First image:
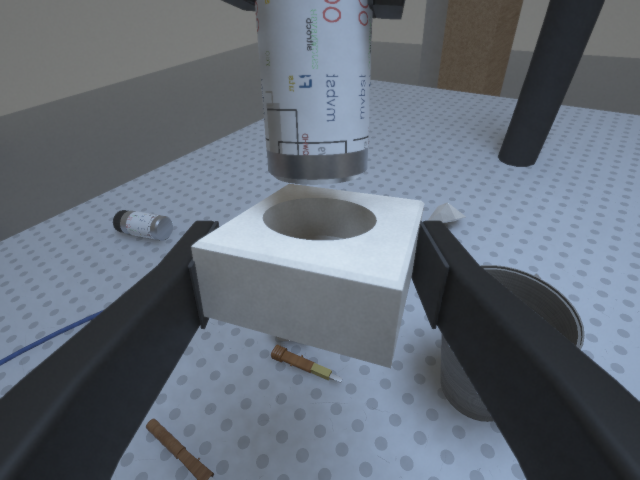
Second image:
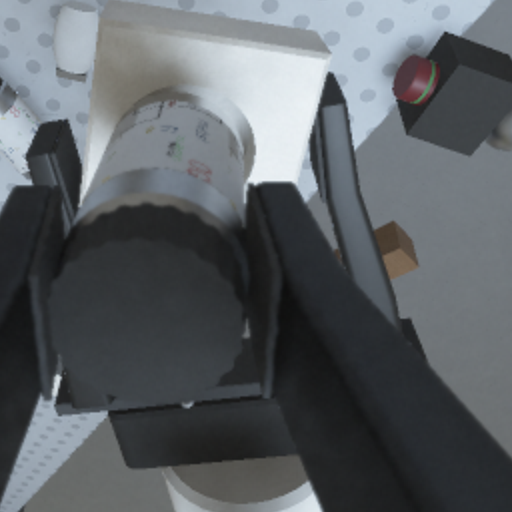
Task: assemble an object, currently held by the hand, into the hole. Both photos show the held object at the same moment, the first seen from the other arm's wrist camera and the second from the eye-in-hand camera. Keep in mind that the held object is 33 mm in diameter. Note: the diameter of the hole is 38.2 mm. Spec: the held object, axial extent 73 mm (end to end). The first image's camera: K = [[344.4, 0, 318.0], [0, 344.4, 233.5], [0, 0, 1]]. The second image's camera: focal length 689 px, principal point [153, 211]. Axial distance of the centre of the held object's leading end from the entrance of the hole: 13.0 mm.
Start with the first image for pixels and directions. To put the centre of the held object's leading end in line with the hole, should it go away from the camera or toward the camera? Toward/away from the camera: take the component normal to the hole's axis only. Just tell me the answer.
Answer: toward

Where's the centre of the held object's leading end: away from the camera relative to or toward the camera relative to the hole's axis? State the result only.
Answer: away

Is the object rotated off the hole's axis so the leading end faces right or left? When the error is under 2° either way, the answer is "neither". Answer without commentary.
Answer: right

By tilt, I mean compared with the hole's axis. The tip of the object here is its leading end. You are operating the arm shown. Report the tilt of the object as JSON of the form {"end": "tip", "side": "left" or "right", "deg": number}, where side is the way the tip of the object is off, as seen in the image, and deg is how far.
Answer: {"end": "tip", "side": "right", "deg": 3}

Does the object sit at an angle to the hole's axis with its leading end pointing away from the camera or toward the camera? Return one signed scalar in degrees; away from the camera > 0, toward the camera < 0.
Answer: -2

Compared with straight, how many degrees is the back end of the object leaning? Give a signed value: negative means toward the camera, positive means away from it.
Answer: +2°
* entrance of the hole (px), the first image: [319, 216]
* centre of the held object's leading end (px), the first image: [317, 174]
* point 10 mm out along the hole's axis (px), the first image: [320, 187]
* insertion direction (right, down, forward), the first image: [-0.02, 0.91, 0.42]
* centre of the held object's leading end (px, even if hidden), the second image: [176, 153]
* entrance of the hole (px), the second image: [184, 153]
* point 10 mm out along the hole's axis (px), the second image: [183, 168]
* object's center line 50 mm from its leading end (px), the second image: [157, 253]
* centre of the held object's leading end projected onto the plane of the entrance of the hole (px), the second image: [177, 134]
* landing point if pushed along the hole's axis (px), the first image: [317, 210]

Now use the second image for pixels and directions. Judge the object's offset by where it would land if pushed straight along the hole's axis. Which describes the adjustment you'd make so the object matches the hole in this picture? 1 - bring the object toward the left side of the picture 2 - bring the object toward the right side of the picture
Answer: 2

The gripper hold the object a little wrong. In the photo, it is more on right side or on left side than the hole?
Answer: Left side
